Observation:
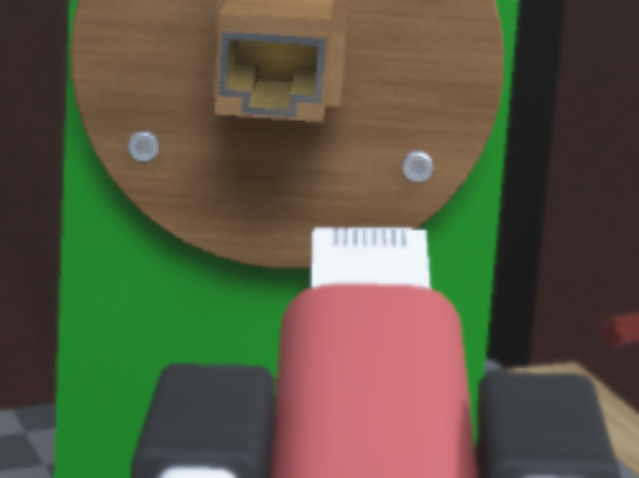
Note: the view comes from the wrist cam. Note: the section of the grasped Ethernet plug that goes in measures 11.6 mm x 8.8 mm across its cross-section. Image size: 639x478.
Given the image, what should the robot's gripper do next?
Tilt the grasped Ethernet plug's tail end 10.1° up in the image, pivoting on its tip. Turn it 3.1° clockwise, as seen from its tail end. Move the grasped Ethernet plug 13.8 mm left and 7.4 mm up in the image. Then push it straight in.
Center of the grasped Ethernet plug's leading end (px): [368, 255]
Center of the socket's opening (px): [271, 67]
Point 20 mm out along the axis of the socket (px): [260, 106]
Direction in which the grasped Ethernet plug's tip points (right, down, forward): [0.02, -0.38, 0.92]

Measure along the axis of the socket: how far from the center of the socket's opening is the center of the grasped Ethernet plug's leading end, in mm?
Unclear when looking along the axis: roughly 39 to 63 mm. A side view would help.
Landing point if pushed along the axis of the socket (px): [373, 121]
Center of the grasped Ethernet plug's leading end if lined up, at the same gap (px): [237, 185]
